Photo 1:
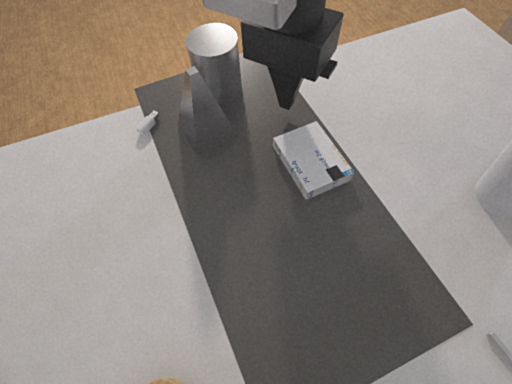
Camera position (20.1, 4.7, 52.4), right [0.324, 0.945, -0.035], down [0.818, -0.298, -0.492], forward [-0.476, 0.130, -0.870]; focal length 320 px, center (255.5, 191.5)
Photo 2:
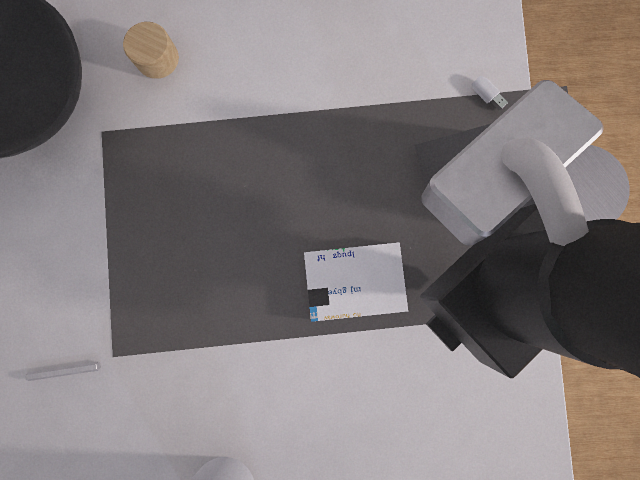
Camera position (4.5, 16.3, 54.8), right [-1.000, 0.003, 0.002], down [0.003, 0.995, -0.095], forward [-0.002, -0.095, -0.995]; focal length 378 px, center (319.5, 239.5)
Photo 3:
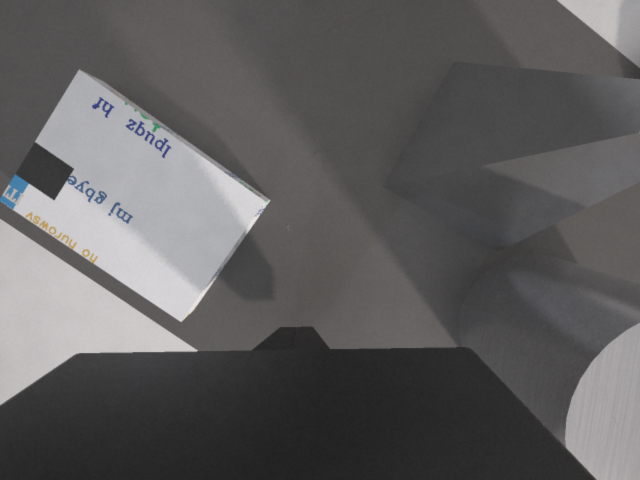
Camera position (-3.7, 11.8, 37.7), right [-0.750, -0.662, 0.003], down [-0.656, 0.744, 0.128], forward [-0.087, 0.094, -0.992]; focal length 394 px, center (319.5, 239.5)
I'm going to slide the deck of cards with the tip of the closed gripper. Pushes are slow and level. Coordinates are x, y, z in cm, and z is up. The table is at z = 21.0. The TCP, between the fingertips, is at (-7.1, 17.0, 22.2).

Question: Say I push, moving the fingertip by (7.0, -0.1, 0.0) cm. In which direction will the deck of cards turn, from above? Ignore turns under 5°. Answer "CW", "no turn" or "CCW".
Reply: no turn
